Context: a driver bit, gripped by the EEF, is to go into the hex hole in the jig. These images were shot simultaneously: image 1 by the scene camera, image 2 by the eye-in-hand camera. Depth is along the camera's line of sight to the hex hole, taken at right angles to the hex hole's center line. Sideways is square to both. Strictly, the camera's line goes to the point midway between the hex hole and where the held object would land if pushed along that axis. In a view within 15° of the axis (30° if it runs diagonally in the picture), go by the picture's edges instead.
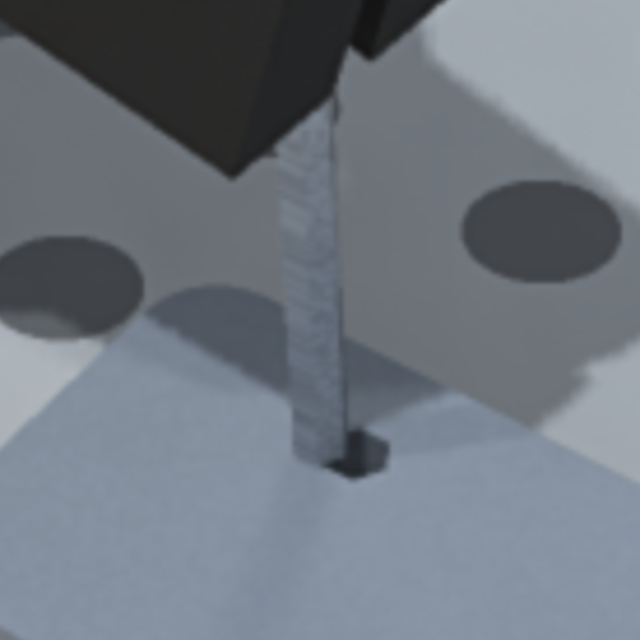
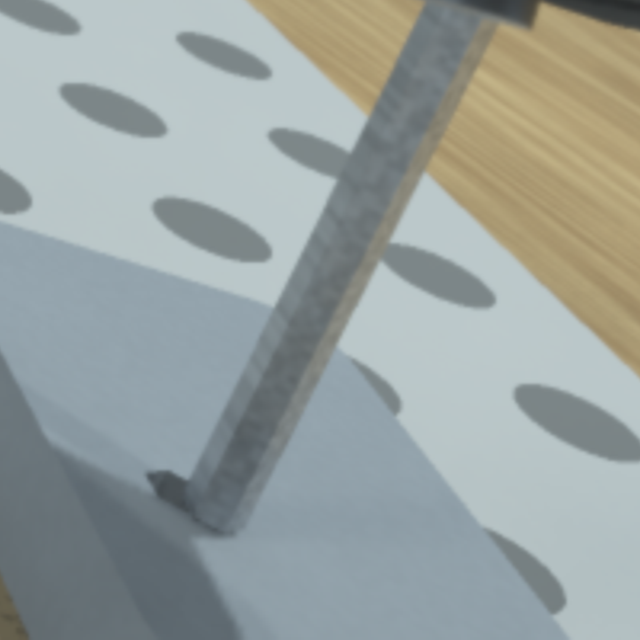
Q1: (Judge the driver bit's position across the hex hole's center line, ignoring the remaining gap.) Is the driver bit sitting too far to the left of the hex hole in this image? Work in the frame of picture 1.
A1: Yes

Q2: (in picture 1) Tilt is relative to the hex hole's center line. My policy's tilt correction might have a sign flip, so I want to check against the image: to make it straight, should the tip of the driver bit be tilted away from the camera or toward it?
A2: The tip should be tilted away from the camera.
